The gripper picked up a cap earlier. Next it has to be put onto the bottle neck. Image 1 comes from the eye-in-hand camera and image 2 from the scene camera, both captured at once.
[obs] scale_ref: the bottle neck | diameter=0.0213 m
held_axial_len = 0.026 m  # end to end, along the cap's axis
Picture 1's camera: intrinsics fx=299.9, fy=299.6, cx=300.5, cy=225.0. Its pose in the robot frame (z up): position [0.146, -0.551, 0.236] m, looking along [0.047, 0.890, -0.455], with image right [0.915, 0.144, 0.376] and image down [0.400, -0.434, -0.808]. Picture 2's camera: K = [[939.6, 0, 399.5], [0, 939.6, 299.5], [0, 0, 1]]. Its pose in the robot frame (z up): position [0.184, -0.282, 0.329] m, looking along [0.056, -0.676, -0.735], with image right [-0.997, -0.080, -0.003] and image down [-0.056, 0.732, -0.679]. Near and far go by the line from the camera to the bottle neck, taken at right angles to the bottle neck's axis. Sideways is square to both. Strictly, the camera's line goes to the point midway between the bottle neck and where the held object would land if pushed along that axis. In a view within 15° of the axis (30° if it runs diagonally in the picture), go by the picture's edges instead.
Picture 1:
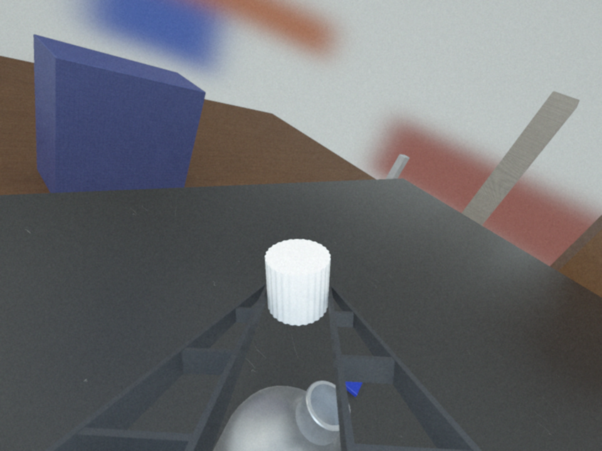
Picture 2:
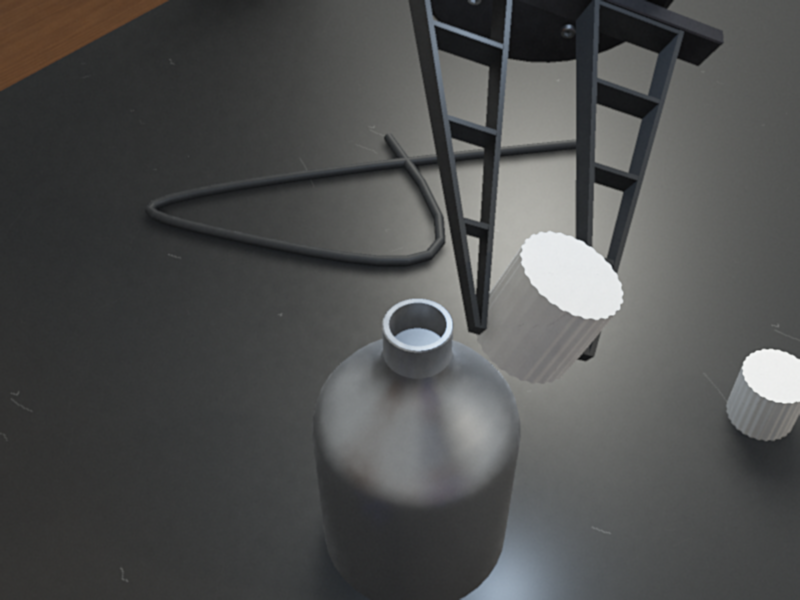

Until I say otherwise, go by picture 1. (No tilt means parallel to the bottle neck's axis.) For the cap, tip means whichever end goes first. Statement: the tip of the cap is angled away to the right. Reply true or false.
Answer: true
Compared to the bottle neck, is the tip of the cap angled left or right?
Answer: Right.
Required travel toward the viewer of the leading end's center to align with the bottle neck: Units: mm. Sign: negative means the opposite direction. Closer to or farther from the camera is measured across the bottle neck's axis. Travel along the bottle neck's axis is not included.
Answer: +14
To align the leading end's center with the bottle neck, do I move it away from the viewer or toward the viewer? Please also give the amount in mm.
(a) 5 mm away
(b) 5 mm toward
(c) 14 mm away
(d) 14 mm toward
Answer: d
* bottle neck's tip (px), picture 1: [328, 403]
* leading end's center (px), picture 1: [297, 302]
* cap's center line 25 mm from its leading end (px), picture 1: [297, 258]
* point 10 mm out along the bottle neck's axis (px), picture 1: [338, 390]
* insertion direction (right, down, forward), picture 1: [-0.38, 0.81, 0.45]
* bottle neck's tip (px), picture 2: [417, 324]
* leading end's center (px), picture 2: [522, 340]
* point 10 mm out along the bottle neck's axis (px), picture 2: [418, 301]
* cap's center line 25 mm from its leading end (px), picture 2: [569, 277]
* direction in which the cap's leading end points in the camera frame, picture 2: [-0.37, 0.63, 0.68]
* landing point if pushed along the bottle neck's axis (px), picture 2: [514, 395]
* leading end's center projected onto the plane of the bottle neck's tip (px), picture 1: [280, 335]
